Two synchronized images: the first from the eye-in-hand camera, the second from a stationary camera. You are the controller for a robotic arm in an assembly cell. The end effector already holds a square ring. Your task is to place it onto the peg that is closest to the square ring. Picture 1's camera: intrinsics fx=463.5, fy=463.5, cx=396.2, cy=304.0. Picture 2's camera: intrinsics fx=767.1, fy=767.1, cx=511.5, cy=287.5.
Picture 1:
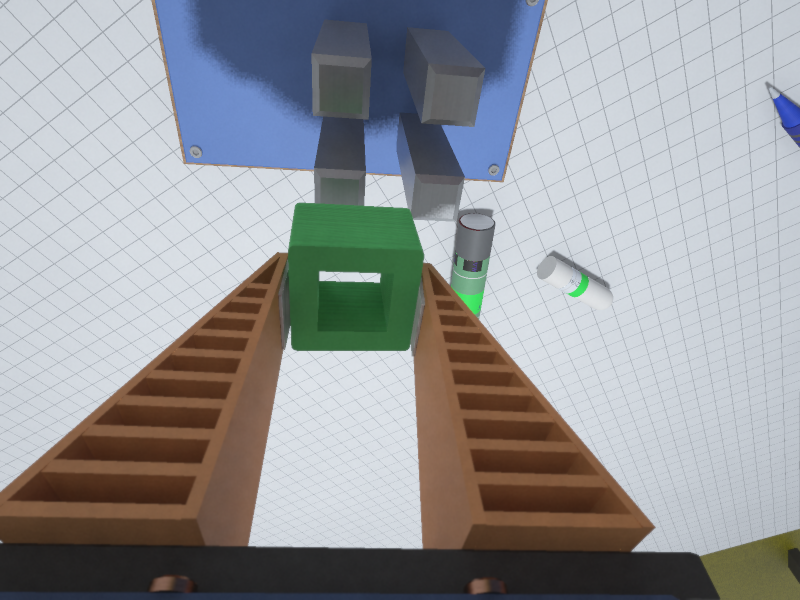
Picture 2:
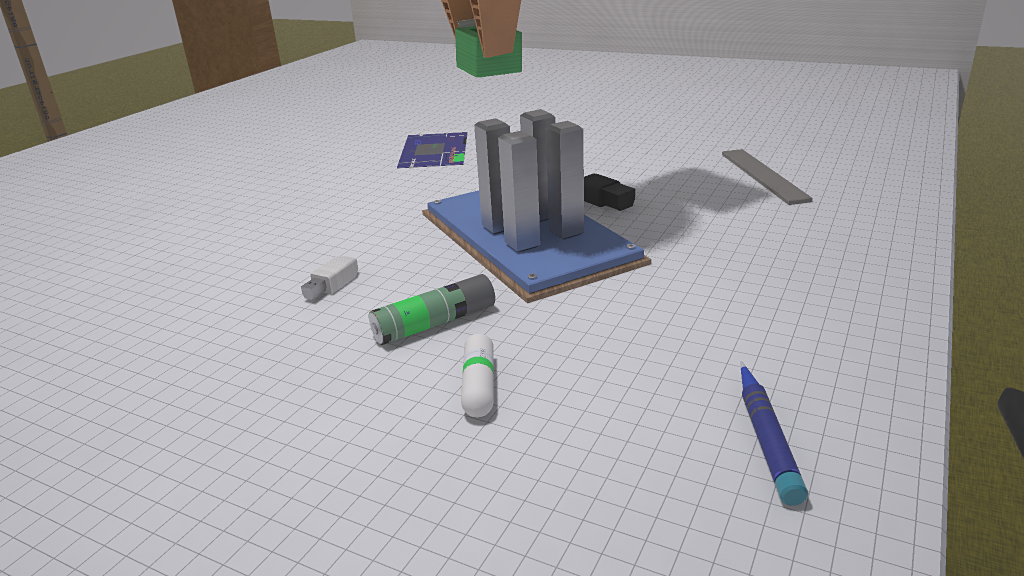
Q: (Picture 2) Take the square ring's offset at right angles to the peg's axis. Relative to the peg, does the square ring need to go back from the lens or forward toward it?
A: Back from the lens, 4.1 mm.

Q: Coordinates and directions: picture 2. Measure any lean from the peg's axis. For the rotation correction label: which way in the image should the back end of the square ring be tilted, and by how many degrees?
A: Left, 3°
